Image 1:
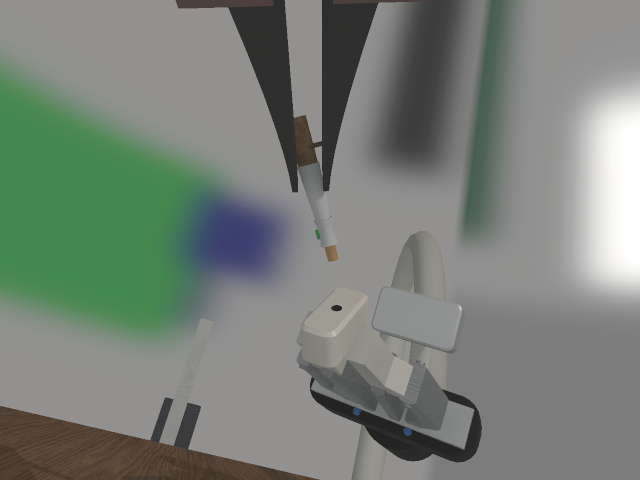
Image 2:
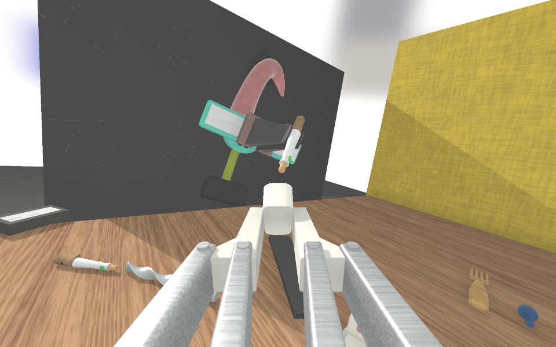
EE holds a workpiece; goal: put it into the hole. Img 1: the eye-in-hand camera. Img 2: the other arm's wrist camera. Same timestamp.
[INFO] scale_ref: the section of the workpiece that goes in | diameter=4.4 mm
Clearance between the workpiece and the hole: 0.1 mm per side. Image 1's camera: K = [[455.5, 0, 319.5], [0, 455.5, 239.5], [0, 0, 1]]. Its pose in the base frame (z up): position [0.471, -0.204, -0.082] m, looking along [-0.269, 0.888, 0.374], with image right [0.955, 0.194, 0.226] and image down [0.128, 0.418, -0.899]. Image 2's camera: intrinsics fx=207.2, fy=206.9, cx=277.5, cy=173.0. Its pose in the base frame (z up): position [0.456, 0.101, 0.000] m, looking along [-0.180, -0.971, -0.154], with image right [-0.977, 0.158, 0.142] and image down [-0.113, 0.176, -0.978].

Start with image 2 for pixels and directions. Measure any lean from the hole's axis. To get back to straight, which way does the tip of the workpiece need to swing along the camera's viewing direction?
Toward the camera

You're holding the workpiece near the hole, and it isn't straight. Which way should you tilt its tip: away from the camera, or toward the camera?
toward
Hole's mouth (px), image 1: (336, 308)
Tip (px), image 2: (281, 171)

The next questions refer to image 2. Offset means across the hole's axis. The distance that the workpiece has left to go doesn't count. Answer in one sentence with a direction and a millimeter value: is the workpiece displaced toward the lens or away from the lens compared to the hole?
It is displaced 2.9 mm toward the lens.
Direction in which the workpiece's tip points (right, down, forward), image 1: [0.25, 0.94, 0.22]
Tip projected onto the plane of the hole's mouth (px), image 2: (281, 196)

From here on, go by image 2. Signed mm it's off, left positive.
-2.7 mm

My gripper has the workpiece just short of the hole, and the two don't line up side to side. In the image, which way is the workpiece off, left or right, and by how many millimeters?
Right, 2.7 mm
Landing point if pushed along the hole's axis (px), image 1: (334, 303)
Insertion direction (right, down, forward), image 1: [0.03, 0.91, 0.42]
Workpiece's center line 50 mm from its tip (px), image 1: (300, 136)
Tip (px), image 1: (333, 259)
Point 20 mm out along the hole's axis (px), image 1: (335, 265)
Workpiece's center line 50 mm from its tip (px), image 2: (298, 124)
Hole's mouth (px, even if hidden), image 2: (277, 198)
